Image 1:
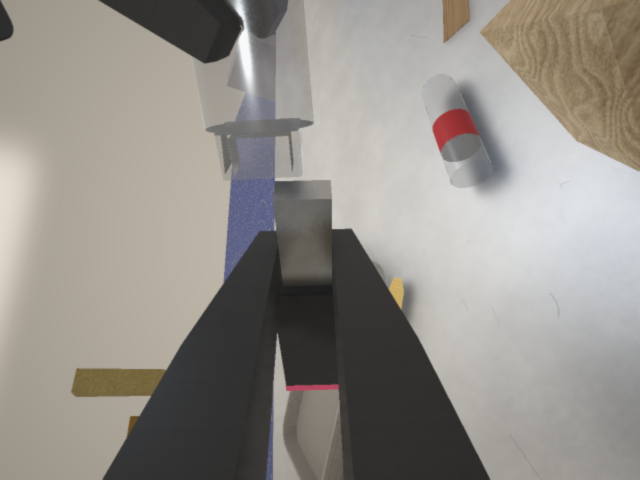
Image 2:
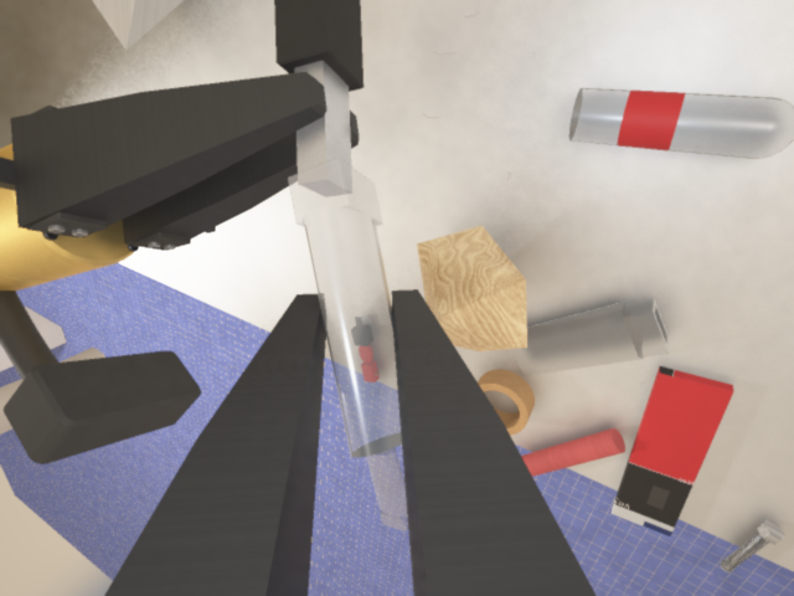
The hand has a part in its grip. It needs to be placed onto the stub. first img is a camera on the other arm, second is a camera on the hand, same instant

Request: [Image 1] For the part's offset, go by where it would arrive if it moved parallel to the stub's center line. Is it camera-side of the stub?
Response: No.
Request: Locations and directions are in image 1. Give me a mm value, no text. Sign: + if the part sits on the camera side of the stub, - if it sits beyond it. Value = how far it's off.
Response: -10
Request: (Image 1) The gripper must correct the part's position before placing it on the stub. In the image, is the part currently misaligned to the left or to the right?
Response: To the left
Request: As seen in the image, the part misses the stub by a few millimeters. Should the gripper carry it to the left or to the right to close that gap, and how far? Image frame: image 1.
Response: To the right, 11 mm
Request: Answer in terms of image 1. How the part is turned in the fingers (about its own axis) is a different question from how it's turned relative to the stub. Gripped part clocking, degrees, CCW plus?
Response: +24°
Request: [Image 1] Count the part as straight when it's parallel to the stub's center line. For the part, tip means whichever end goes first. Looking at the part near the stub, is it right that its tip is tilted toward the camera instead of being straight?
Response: Yes
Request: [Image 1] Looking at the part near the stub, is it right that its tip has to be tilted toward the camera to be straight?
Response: No
